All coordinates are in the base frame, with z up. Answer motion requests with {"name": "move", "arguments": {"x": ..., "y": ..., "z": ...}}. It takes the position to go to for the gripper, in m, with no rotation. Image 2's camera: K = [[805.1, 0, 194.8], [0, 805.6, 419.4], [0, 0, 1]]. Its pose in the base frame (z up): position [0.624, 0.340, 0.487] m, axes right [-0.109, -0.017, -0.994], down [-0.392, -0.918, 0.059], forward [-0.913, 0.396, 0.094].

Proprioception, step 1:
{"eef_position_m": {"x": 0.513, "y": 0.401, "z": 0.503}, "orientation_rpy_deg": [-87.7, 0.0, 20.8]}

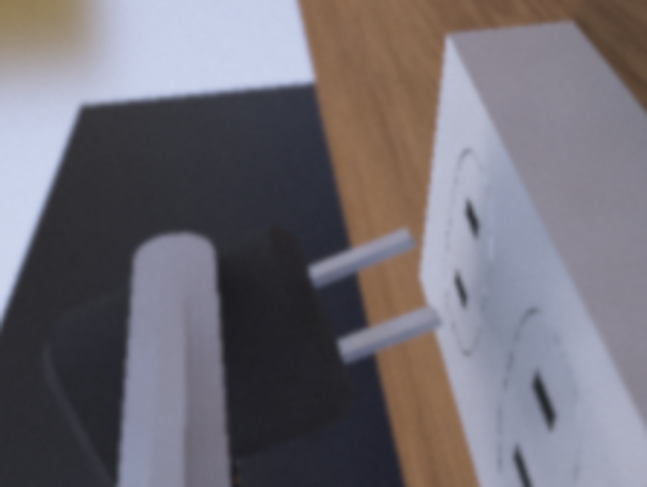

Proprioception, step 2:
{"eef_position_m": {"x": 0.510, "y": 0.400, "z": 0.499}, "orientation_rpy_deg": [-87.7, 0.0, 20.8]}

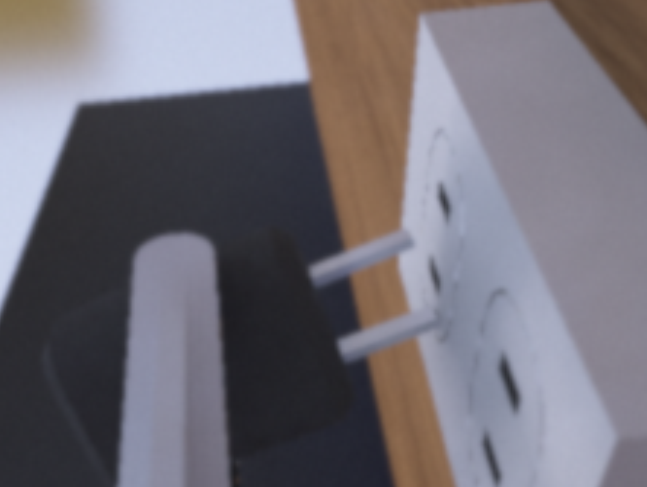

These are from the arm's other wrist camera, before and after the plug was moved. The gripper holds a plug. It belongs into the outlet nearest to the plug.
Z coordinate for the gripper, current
0.499 m
